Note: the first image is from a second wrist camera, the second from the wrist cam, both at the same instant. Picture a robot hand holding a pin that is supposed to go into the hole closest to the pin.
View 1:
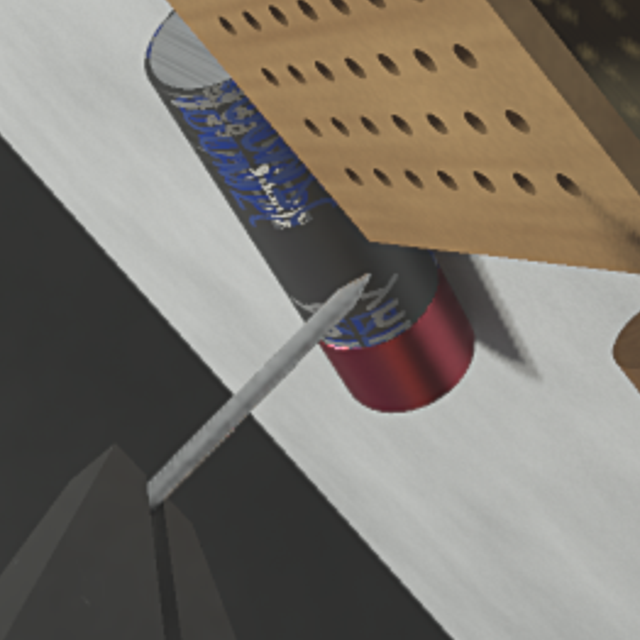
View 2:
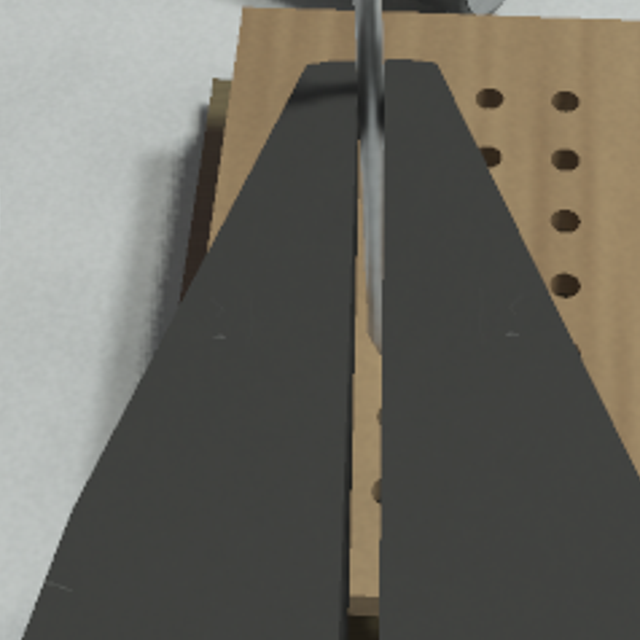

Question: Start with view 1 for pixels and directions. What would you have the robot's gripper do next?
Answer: It's lined up and straight, so guide it straight in.
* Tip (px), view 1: (369, 274)
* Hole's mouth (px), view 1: (517, 121)
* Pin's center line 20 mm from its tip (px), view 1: (198, 448)
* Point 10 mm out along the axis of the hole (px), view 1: (436, 204)
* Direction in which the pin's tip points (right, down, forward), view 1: [0.70, -0.69, 0.16]
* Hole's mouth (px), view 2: (387, 491)
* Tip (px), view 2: (380, 353)
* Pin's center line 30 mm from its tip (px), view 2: (371, 89)
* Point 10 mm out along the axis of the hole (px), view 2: (385, 418)
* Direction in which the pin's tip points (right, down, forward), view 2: [0.04, 0.78, 0.62]
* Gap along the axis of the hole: 18.1 mm
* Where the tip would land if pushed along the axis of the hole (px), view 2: (384, 489)
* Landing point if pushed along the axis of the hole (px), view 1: (518, 123)
